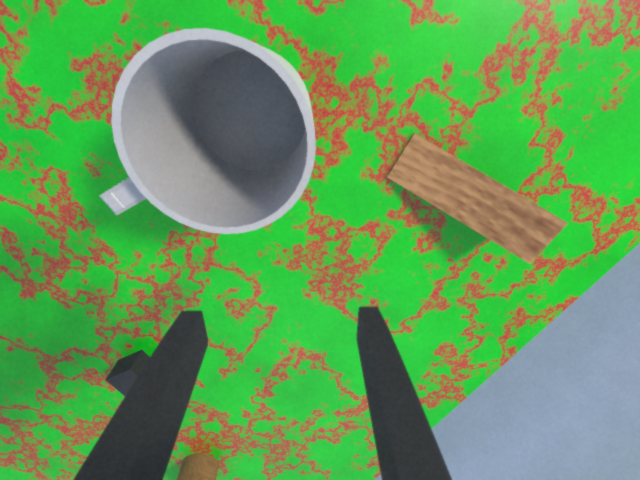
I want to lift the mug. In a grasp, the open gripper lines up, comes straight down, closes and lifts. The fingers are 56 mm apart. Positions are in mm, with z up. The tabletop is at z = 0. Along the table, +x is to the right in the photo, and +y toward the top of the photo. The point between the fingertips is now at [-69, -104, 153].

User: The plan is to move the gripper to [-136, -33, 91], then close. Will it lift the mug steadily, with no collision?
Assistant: Yes.

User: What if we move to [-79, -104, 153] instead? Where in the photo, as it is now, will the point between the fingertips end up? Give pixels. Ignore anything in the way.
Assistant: [255, 324]

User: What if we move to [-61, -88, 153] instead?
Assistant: [304, 289]

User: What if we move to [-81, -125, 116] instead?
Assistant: [265, 306]

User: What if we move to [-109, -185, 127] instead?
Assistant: [220, 407]
